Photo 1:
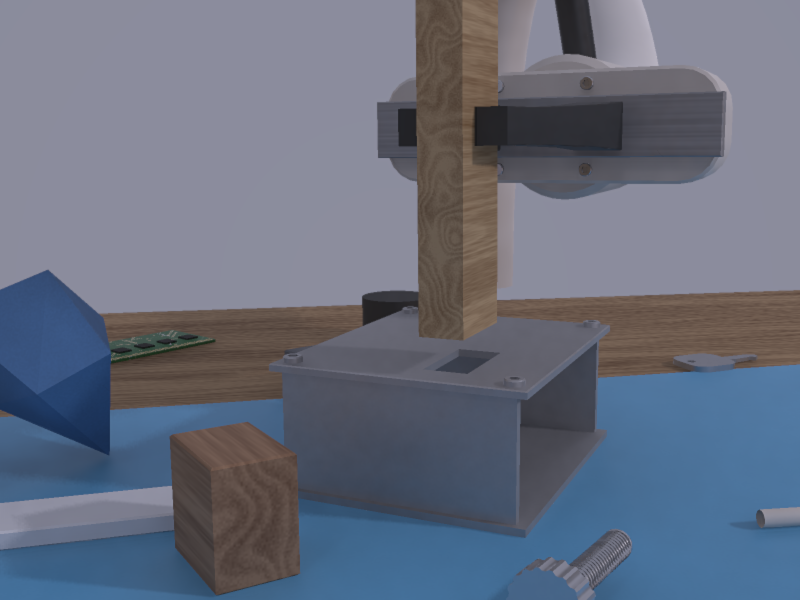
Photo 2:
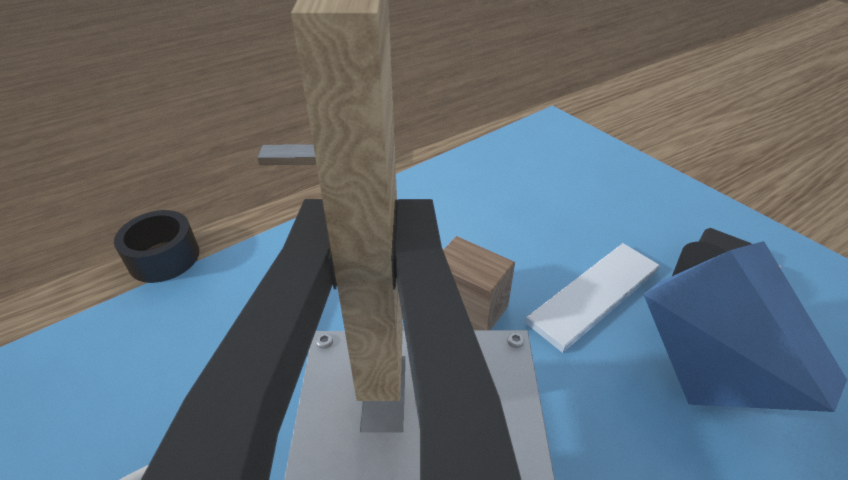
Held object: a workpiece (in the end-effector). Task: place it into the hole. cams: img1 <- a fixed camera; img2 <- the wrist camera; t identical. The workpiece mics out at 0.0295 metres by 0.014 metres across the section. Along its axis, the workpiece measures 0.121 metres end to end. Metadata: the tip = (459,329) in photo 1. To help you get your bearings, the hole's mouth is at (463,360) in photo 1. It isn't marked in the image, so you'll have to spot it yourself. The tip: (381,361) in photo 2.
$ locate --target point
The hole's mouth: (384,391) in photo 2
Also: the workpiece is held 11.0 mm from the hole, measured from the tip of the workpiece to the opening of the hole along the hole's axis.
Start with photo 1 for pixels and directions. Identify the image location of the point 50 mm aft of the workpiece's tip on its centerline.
(458,164)
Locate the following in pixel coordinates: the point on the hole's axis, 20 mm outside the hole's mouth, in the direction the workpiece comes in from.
(463,297)
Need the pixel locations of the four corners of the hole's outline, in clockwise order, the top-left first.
(422,369), (459,349), (500,352), (467,373)
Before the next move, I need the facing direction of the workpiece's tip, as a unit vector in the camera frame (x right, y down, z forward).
[0.01, 0.99, 0.16]
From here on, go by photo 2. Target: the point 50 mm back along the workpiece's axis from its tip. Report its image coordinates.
(371,258)
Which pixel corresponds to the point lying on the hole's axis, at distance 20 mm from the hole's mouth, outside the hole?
(380,358)
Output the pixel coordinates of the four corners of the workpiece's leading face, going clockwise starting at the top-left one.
(364,327), (402,327), (400,401), (356,401)
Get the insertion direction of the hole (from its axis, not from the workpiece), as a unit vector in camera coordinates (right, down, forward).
[0.01, 0.73, 0.68]
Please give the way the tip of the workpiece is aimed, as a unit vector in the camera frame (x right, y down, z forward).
[0.00, 0.73, 0.68]
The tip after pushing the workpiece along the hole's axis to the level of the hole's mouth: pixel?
(383,379)
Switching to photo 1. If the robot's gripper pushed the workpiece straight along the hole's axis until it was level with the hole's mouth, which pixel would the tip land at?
(459,364)
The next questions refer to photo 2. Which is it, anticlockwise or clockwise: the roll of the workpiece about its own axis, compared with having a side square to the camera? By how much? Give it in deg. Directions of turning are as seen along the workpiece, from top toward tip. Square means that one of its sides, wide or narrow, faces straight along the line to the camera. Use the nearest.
clockwise, 8°
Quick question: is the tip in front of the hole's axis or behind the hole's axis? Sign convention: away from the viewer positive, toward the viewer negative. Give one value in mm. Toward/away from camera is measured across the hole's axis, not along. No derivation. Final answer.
5.0
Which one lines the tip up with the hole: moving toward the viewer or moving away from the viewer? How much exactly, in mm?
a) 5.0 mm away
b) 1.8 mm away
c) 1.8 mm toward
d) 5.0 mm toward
d
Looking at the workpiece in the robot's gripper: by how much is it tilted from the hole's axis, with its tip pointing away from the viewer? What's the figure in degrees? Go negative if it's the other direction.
0
